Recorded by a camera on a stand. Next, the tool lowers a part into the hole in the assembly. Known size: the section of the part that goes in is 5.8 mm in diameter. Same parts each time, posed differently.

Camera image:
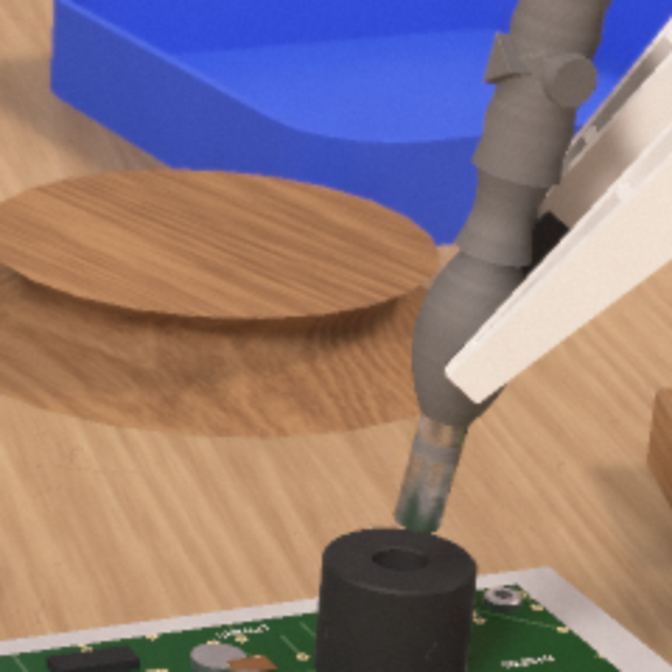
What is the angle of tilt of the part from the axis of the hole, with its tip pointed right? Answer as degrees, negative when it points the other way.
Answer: -10
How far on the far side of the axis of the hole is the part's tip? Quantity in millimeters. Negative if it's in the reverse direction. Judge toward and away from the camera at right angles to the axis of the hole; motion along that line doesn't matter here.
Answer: -9
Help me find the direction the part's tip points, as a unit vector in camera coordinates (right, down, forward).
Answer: [-0.22, 0.91, 0.36]

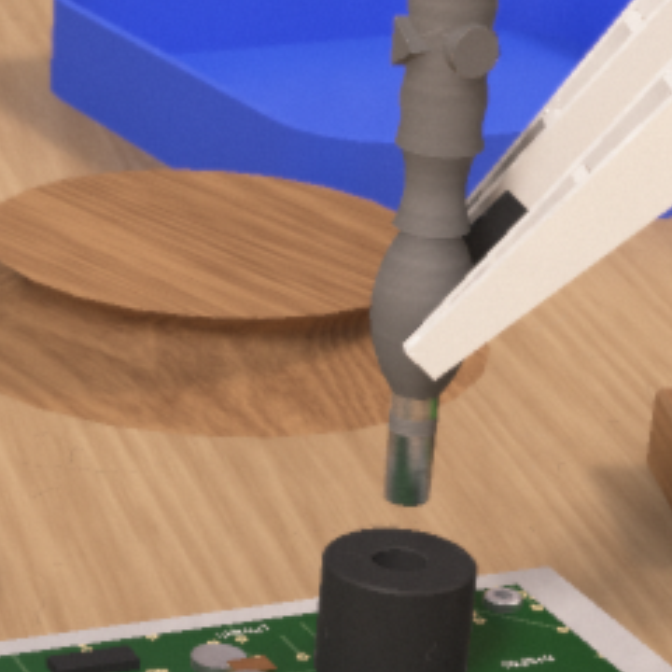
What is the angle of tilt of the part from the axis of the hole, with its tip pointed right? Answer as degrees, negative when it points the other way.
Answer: 0
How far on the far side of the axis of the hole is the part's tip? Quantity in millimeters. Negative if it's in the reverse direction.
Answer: 0
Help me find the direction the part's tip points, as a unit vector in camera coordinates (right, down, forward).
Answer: [-0.05, 0.93, 0.37]

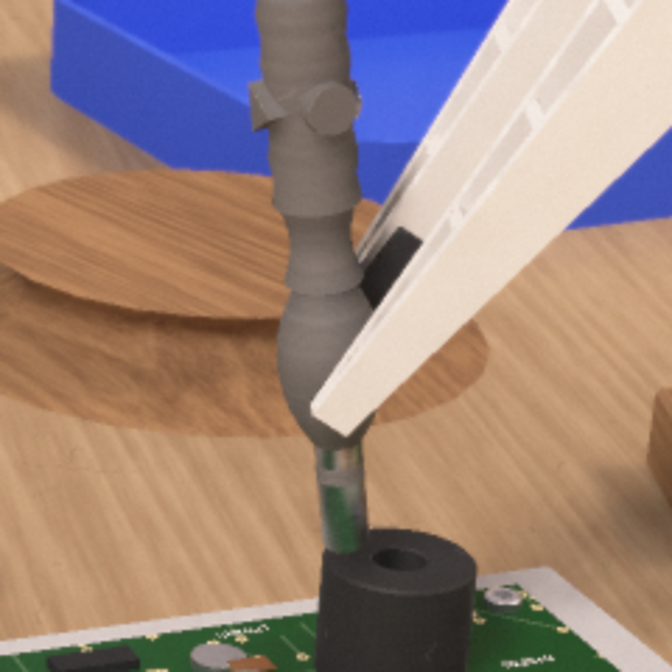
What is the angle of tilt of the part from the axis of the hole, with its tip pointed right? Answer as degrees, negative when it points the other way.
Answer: 9
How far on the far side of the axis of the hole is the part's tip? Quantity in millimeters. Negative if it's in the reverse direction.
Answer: -5
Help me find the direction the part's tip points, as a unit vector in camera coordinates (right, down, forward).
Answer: [0.11, 0.89, 0.44]

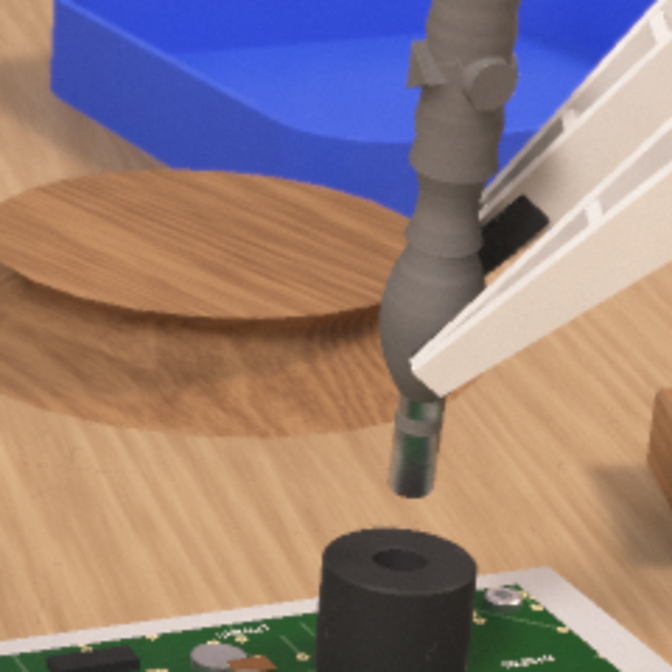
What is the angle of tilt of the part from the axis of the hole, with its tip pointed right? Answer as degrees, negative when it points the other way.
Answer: -2
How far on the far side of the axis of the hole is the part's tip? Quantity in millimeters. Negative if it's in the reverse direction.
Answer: 3
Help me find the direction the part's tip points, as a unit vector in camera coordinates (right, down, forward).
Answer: [-0.06, 0.84, 0.54]
